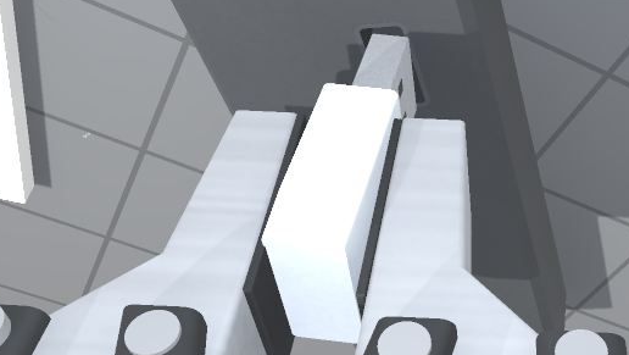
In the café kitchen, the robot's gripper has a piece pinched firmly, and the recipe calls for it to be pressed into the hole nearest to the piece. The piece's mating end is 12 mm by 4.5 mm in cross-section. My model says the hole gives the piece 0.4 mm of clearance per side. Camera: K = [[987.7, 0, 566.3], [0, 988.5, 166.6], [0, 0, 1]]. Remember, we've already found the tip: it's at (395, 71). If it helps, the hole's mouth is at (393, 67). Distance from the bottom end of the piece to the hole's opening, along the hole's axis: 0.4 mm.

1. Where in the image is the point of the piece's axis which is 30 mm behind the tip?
(326, 263)
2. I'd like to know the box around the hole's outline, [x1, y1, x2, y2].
[358, 25, 426, 105]
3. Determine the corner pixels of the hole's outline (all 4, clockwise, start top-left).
(358, 28), (401, 25), (426, 102), (386, 105)
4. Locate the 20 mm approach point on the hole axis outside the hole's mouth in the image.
(365, 189)
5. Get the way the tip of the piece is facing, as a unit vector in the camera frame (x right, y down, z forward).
[0.12, -0.72, 0.68]
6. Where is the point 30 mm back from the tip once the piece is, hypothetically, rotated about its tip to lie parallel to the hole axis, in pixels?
(351, 267)
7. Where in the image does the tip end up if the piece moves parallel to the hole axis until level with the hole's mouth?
(395, 69)
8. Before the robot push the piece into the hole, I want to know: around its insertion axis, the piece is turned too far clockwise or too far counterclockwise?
Too far clockwise
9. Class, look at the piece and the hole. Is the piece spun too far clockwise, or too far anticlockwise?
clockwise
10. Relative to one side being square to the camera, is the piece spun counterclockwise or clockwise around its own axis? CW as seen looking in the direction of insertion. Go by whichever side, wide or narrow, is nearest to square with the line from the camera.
Counterclockwise
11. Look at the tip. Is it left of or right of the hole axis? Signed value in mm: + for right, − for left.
0
